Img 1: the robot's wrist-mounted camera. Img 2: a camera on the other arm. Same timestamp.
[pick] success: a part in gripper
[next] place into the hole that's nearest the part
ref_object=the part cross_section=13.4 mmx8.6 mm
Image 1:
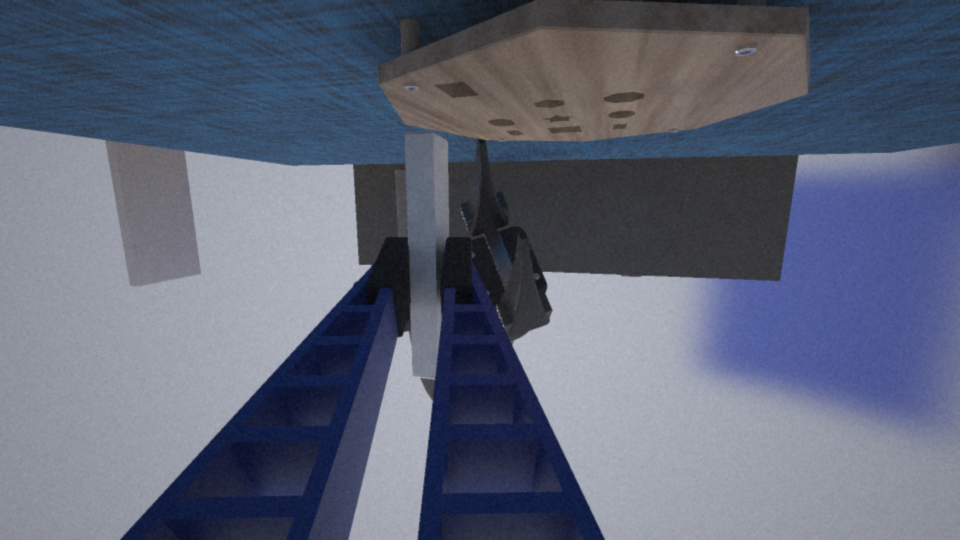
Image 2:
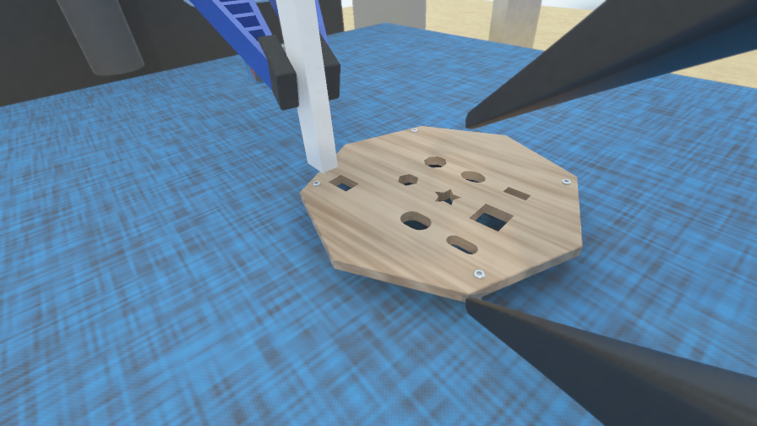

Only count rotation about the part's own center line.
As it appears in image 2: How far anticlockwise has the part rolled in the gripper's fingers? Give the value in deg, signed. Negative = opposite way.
14
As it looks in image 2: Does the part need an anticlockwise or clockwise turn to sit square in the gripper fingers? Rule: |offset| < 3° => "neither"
clockwise
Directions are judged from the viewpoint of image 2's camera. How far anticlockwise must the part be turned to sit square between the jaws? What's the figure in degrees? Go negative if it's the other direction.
-14
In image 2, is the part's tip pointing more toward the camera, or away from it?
away
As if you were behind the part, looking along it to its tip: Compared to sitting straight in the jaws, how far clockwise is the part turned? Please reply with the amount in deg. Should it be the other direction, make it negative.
-14
